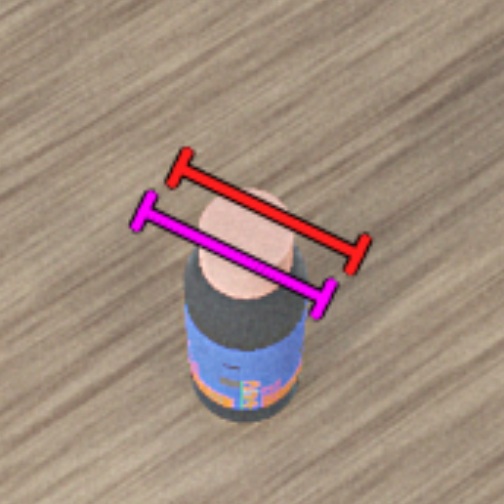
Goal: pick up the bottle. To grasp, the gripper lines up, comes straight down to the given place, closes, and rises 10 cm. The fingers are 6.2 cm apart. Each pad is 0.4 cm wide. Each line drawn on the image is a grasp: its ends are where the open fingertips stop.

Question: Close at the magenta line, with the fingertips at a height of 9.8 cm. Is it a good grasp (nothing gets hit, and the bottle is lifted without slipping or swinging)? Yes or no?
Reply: Yes
